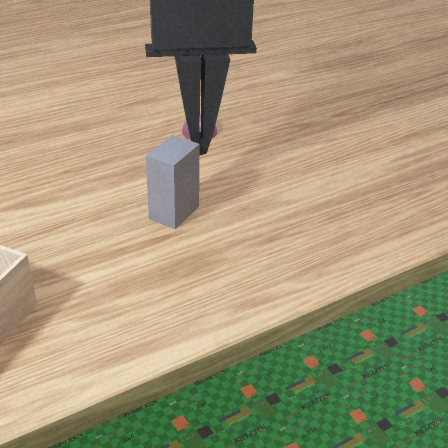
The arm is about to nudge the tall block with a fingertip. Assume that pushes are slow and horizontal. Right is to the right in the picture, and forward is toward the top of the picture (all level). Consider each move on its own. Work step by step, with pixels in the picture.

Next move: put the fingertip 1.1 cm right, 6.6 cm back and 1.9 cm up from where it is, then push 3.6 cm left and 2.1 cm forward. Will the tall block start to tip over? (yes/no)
Center of mass: (173, 182)
Path: (209, 171) to (172, 159)
The push is 6.5 cm up, and the edge of the base is 1.6 cm past the center of mass.
Tipping takes table friction over about 0.2, and most tables have more.
Answer: yes

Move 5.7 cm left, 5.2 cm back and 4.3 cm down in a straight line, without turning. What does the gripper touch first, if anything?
Path of the gripper's tip: (200, 151) to (141, 214)
Height above the table: 4.6 cm to 0.2 cm
After 1.6 cm, a finger hits the tall block at (177, 136).
Answer: The tall block
